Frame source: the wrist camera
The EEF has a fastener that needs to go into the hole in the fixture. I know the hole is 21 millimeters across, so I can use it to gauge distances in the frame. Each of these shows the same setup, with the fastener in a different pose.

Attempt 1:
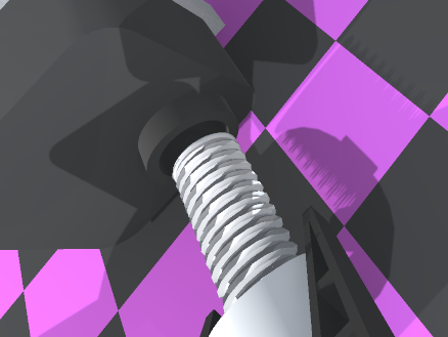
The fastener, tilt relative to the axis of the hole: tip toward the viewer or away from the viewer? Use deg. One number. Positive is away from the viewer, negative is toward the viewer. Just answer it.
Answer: 2

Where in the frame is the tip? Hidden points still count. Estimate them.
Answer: (205, 157)

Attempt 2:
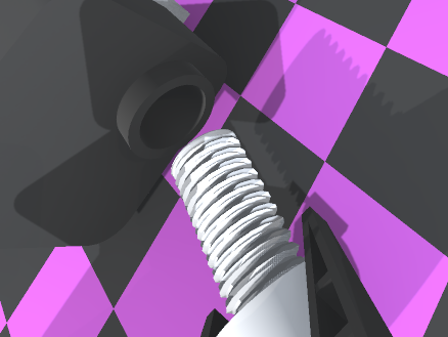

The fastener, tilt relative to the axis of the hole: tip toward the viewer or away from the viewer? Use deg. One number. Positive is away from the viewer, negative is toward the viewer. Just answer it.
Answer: -5

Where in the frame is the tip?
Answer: (204, 152)

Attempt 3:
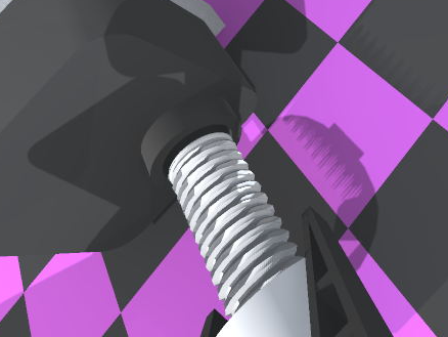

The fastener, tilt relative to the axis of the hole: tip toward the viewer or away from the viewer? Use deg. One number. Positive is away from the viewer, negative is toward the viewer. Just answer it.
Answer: 0

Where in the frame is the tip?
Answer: (201, 157)

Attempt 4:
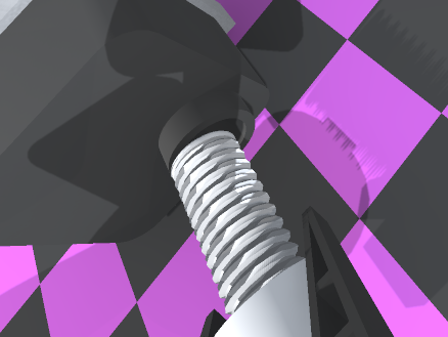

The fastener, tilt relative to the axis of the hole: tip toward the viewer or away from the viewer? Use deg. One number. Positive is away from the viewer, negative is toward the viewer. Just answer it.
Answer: 0

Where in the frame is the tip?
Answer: (203, 154)

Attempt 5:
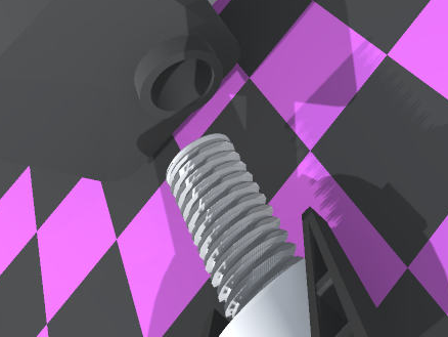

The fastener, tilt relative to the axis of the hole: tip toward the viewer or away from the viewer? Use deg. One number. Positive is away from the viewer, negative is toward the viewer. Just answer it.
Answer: -6

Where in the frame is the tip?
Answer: (198, 158)

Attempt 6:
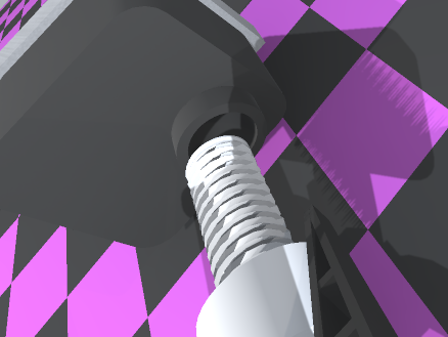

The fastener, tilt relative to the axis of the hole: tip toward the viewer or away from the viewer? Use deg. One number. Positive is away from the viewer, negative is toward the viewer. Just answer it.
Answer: 0

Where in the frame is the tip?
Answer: (218, 161)

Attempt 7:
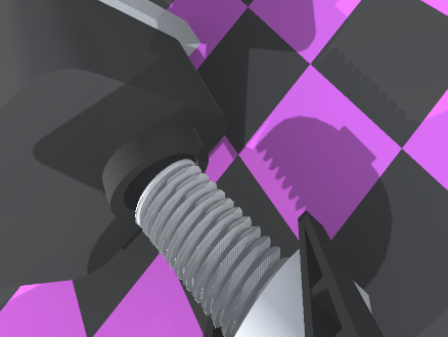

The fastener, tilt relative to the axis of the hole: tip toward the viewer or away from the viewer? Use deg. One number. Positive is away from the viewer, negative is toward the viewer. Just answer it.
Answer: 2

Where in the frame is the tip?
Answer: (166, 190)

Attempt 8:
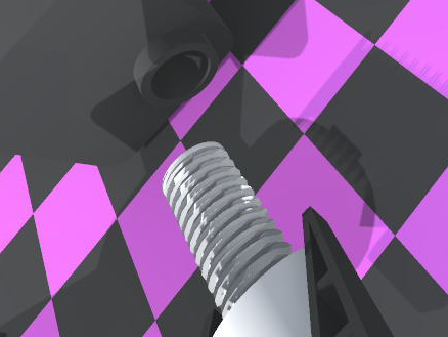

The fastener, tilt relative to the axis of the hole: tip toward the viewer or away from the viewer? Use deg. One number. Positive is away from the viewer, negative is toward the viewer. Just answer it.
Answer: 5

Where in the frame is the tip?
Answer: (194, 168)
